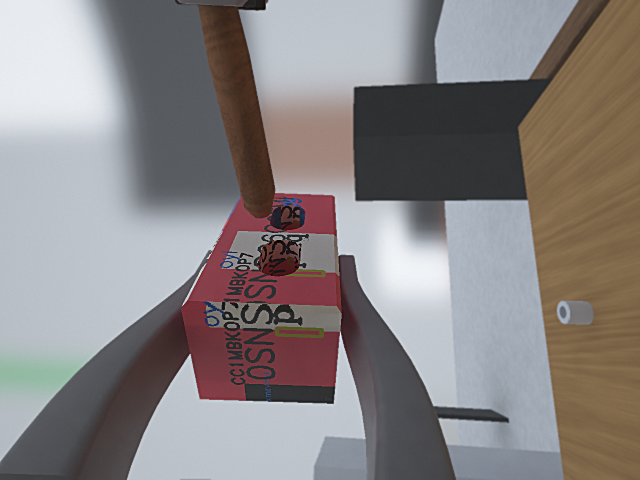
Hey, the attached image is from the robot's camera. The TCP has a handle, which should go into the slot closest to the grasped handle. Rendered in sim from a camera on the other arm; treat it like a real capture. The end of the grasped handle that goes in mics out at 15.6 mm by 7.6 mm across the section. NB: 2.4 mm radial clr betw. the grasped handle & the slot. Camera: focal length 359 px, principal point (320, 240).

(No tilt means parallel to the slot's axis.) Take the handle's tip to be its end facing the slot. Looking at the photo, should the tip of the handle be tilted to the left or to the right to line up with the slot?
To the left.
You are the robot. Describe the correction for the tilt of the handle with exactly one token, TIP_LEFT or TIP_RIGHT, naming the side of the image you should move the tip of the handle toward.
TIP_LEFT
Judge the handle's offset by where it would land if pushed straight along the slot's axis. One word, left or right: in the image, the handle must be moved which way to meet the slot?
right
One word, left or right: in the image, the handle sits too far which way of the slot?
left
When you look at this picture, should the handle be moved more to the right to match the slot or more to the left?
right
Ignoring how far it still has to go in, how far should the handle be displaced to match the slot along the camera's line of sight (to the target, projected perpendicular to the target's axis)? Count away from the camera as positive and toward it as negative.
-1.5 mm
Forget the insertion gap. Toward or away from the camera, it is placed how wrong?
Too far away from the camera
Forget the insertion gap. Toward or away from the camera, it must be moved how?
Toward the camera
